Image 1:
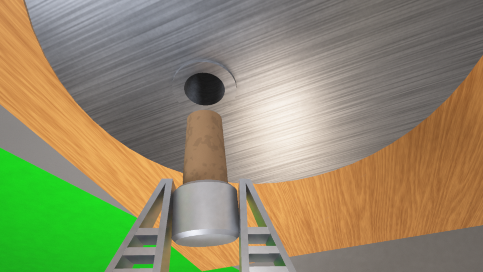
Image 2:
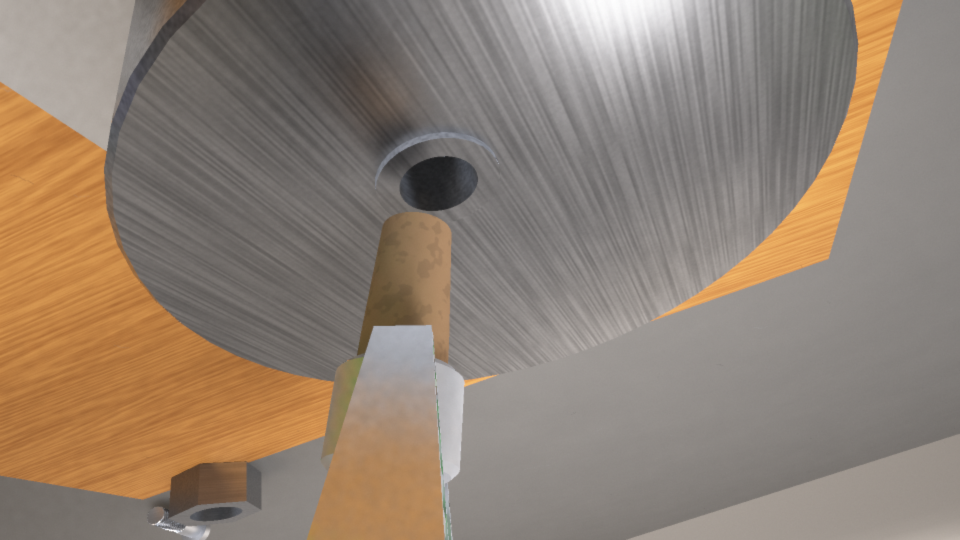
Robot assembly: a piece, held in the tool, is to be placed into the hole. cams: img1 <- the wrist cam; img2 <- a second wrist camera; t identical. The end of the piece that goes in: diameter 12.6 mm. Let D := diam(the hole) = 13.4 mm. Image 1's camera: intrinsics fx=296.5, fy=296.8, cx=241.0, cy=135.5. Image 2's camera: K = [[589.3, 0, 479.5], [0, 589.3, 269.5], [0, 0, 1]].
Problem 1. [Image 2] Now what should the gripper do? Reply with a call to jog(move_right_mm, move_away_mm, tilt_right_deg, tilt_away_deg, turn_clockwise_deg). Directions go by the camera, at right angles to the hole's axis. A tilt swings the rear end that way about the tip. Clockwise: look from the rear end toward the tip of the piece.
jog(5.1, 0.1, 14, -2, 0)
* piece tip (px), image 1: (204, 119)
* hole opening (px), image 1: (204, 89)
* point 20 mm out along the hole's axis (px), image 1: (200, 133)
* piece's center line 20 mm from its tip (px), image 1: (205, 178)
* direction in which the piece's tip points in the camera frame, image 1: [-0.07, -0.86, 0.50]
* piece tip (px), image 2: (417, 232)
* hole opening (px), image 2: (439, 185)
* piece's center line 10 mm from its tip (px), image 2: (410, 287)
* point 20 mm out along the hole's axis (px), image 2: (461, 283)
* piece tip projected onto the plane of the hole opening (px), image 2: (409, 190)
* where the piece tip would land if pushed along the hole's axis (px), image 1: (205, 102)
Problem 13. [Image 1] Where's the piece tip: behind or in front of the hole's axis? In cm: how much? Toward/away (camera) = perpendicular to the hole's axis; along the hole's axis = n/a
0.5 cm behind
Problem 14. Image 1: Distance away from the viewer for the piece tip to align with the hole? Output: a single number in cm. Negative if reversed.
-0.5
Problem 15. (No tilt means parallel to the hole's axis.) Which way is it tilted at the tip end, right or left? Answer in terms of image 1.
left
